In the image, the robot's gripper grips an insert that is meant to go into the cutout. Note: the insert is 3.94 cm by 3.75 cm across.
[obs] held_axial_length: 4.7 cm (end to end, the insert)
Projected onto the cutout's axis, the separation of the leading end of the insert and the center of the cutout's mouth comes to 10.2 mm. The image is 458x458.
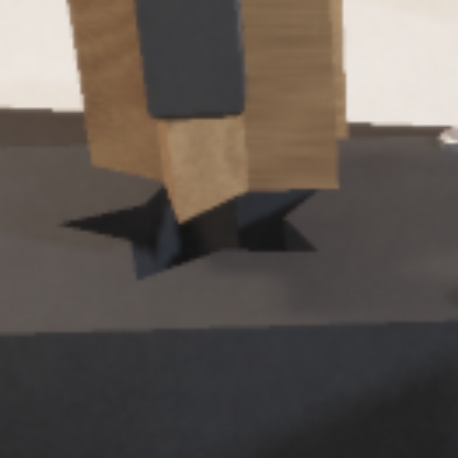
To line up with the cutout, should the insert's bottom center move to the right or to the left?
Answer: Left

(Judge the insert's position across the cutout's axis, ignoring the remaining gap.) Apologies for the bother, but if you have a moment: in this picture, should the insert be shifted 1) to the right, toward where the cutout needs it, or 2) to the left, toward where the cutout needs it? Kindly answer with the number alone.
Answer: 2

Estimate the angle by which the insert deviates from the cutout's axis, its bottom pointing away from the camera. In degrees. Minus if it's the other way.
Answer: 7.1

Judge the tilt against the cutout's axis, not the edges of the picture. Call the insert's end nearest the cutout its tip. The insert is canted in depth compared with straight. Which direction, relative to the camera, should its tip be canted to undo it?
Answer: Toward the camera

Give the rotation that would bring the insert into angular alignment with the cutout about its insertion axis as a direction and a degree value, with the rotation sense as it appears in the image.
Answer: clockwise 3.3 deg

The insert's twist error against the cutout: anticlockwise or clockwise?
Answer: The twist error is anticlockwise.
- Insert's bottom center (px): (226,158)
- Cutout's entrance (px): (203,220)
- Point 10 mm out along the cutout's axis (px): (198,160)
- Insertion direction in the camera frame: [0.02, 0.90, 0.43]
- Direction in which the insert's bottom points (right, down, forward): [0.01, 0.84, 0.54]
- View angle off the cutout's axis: 67.8°
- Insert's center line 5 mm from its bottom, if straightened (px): (224,127)
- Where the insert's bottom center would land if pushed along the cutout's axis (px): (231,218)
